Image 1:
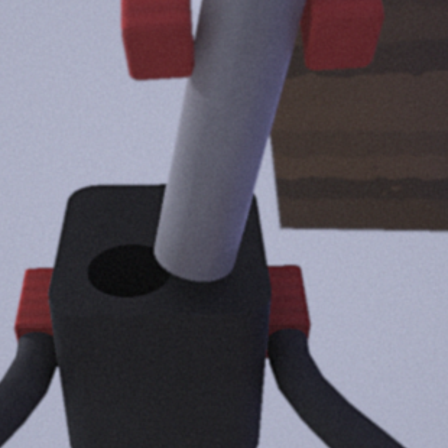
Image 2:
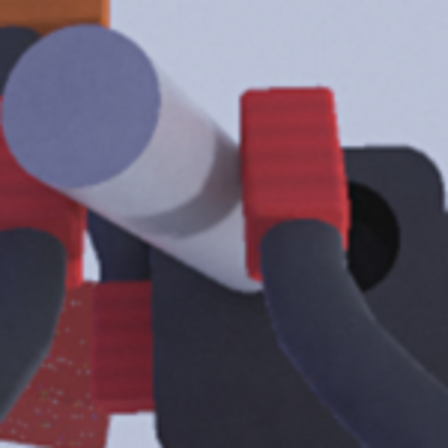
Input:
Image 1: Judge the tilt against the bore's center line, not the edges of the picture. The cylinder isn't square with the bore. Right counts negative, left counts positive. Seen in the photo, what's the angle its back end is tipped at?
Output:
-10.1°
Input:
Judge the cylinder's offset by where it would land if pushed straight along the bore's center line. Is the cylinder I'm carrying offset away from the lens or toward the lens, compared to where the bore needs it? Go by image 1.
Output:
It's offset toward the lens.
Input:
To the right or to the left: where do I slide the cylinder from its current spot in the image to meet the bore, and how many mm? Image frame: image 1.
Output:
To the left, 10.3 mm
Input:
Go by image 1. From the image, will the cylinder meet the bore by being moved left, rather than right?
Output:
Yes
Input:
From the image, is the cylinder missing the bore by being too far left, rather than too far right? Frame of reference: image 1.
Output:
No
